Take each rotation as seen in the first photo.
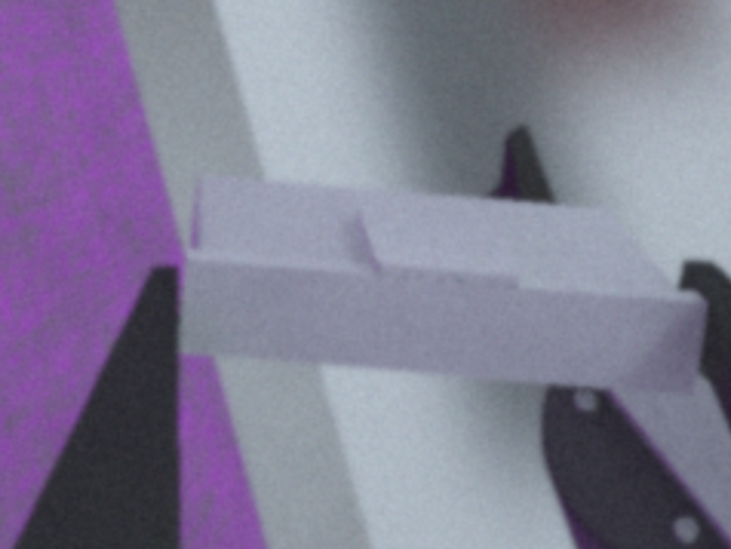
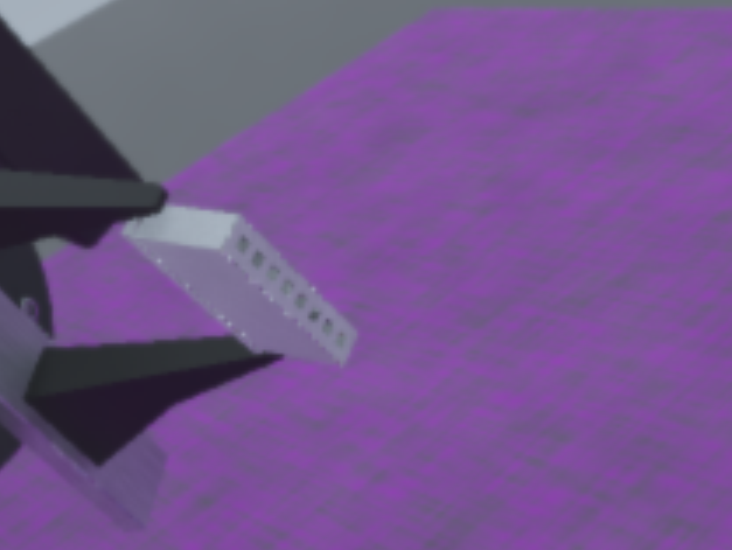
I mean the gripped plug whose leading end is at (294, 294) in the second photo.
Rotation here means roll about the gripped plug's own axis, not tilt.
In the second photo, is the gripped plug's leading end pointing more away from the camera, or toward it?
toward

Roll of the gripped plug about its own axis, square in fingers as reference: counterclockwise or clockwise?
clockwise

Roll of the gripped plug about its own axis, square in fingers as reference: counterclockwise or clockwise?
clockwise
